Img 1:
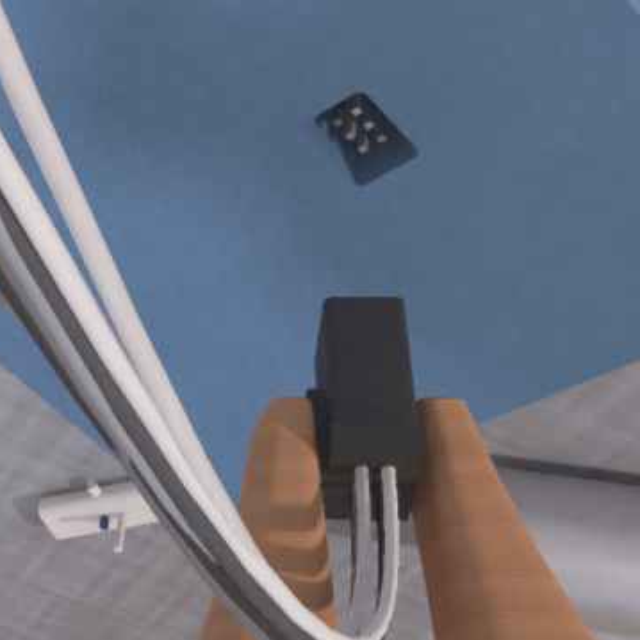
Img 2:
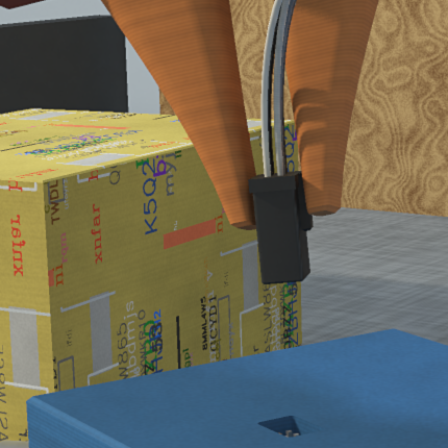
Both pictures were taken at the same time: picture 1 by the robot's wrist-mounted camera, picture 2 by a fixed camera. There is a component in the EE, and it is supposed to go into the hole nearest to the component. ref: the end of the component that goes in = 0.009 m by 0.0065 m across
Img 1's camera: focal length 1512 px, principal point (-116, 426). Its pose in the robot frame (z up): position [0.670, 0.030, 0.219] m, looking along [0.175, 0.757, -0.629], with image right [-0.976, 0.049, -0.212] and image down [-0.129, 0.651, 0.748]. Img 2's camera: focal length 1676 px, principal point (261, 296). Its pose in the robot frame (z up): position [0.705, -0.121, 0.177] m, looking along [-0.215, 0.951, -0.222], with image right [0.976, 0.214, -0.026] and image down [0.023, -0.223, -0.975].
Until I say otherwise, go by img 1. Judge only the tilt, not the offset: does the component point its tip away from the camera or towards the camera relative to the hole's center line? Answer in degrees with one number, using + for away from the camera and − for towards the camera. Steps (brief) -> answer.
If it were straight, the component would be seen about 45° from end-on
It's seen about 50° from end-on
Its back end leans 50 - 45 = 5° away from the camera, so its tip points towards the camera
=> -5

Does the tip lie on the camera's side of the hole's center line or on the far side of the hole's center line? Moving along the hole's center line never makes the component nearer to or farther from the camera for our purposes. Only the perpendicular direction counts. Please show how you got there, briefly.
Img 1: tip at (357, 329), hole at (359, 140)
Img 2: tip at (286, 279), hole at (290, 426)
Let g be the gap along the axis, d the offset away from img 1's camera, and s the offset to the right in img 1
s ≈ 0.2 mm
In img 1 it looks 15.9 mm out along the axis: 0.62 g + 0.79 d = 15.9
In img 2 it looks 22.4 mm out along the axis: 0.95 g + 0.3 d + 0.01 s = 22.4
Solving: g = 22.9 mm, d = 2.2 mm
=> far side

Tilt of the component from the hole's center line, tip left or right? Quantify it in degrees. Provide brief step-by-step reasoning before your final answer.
Tip at (357, 329)
10 mm back along its center line: (366, 423)
If it were straight, that would be at (355, 416)
The difference has a component of 10.2 px right
At about 12.91 px/mm, that's 10.2 / 12.91 = 0.8 mm
Its back end leans asin(0.8 / 10) = 5° that way, so its tip points left
=> left, 5°

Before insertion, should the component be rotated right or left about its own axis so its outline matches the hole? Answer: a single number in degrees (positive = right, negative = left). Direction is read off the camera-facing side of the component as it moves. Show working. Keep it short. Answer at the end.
Across its tip, its midline runs from (318, 329) to (397, 329)
Matched to the hole, that would run from (325, 345) to (391, 313)
So it's rolled about 41° right
=> -41

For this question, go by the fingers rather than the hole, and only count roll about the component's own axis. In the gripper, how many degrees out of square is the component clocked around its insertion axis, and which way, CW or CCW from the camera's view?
8° CCW
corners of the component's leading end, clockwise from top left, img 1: (323, 294), (405, 294), (390, 363), (313, 362)
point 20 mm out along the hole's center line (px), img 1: (356, 287)
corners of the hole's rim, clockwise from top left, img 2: (255, 423), (292, 415), (326, 429), (288, 437)
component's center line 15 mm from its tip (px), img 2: (276, 181)
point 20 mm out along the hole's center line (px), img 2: (287, 300)
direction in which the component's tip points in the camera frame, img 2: [0.10, 0.99, 0.13]
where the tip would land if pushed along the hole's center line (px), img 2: (290, 421)
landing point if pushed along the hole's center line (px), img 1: (361, 160)
